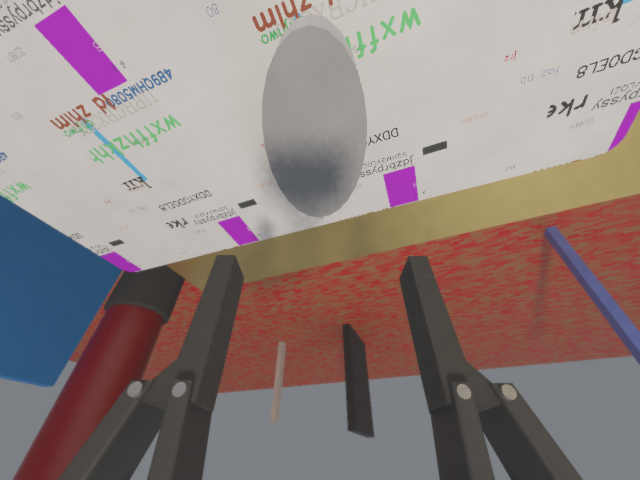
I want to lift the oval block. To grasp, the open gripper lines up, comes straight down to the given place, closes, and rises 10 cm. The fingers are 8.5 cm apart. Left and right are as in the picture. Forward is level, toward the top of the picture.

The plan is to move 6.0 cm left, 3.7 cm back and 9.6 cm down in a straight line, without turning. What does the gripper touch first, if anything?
The oval block
